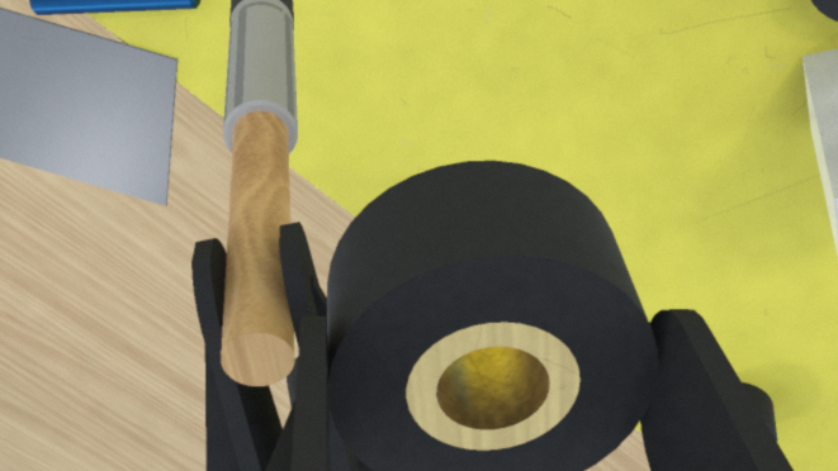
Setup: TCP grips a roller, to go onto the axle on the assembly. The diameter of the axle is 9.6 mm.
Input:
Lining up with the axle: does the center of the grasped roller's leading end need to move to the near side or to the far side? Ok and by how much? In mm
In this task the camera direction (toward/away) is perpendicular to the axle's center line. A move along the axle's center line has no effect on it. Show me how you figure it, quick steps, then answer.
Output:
Leading end at (472, 283), axle at (258, 360)
Gap along the axis ≈ 1.5 mm
Pushed straight on, it lands at (470, 276)
Its miss has a component of 60.6 px to the near side
Scale that way ≈ 5.91 px/mm
Offset = 60.6 / 5.91 = 10.3 mm
Answer: 10.3 mm to the far side
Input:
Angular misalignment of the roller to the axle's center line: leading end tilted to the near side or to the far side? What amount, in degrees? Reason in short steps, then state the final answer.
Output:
If it were straight, the roller would be seen about 40° from end-on
It's seen about 38° from end-on
Its tail end leans 40 - 38 = 2° to the near side, so its leading end points to the far side
Answer: 2 deg to the far side
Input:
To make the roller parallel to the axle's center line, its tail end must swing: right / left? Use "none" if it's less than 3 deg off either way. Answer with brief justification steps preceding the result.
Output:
Leading end at (472, 283)
10 mm back along its center line: (482, 335)
If it were straight, that would be at (485, 337)
The difference has a component of 3.2 px left
At about 8.62 px/mm, that's 3.2 / 8.62 = 0.4 mm
Its tail end leans asin(0.4 / 10) = 2° that way, so its leading end points right
Answer: none
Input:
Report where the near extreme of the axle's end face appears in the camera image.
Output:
(252, 333)
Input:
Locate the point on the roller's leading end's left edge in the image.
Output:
(328, 295)
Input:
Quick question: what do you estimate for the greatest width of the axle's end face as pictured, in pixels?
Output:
74
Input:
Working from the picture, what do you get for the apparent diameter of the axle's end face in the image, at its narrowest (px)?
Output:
53
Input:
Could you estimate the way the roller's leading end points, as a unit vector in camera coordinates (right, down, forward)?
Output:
[-0.04, -0.61, 0.79]
